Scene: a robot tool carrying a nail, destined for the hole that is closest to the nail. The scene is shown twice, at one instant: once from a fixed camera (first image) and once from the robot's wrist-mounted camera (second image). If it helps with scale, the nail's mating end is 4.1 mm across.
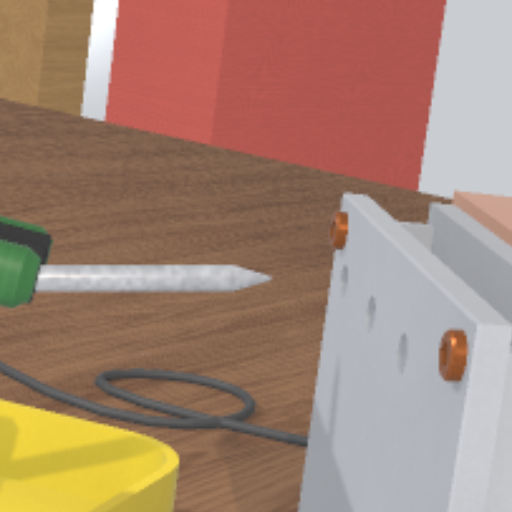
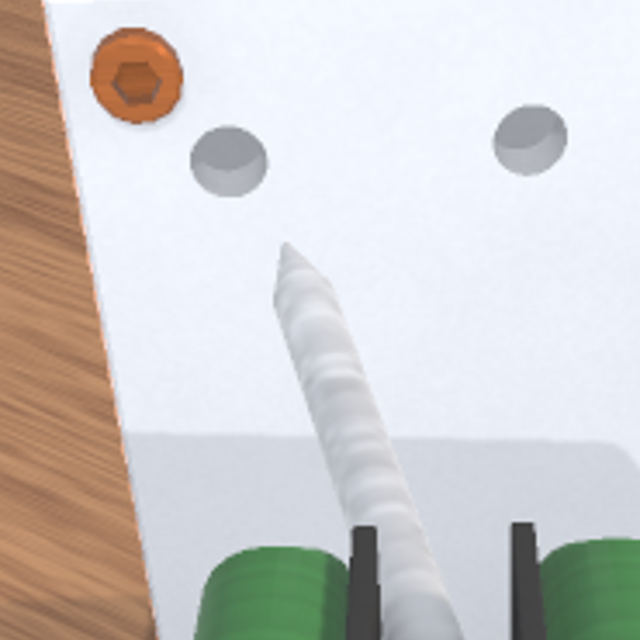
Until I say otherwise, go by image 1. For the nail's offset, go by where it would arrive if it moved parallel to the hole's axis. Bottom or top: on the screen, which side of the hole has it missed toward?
bottom
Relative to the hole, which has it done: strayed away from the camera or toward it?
toward
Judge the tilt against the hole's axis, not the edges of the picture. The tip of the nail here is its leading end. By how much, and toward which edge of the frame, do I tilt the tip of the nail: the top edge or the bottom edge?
5° toward the bottom edge
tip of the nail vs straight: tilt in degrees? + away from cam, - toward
+6°
